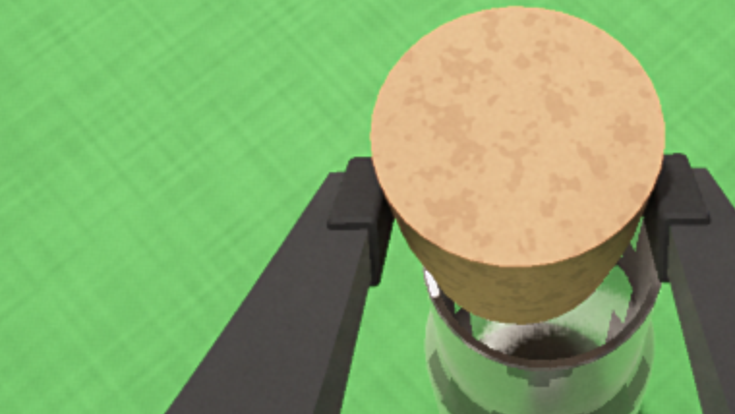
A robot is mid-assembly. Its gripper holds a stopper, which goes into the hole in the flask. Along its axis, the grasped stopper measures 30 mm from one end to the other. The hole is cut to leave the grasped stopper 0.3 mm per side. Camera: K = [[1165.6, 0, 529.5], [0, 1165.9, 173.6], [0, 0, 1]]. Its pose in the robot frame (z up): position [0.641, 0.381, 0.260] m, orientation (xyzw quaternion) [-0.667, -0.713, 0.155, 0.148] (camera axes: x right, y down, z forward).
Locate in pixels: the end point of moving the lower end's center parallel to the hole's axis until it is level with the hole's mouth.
(519, 255)

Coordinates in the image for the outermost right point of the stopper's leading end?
(616, 232)

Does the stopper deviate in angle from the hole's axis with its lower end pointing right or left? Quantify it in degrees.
0°

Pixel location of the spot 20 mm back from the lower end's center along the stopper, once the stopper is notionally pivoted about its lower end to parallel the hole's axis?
(518, 171)

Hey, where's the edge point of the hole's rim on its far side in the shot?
(544, 151)

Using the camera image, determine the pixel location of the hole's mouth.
(543, 251)

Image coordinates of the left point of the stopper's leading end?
(421, 230)

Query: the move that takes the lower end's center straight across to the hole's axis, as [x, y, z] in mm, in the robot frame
[-0.8, 3.5, 0.0]

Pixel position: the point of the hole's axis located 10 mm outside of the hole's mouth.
(544, 225)

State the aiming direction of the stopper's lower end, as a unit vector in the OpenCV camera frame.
[0.00, 0.44, 0.90]

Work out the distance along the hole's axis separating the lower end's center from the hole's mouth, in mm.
9.3

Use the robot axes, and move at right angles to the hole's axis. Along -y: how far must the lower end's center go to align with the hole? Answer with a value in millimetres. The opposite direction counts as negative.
-3.5

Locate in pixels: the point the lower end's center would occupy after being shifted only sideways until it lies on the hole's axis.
(544, 227)

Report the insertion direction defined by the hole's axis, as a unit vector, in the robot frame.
[0.00, 0.00, -1.00]

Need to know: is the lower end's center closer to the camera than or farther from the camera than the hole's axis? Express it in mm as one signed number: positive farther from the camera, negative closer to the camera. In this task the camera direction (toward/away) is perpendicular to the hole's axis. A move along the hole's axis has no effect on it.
-0.6

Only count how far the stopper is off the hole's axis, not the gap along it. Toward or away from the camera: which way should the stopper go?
Away from the camera

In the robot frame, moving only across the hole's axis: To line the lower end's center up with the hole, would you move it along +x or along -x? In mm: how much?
0.8 mm -x

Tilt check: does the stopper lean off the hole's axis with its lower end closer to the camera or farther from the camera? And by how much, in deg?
1° closer
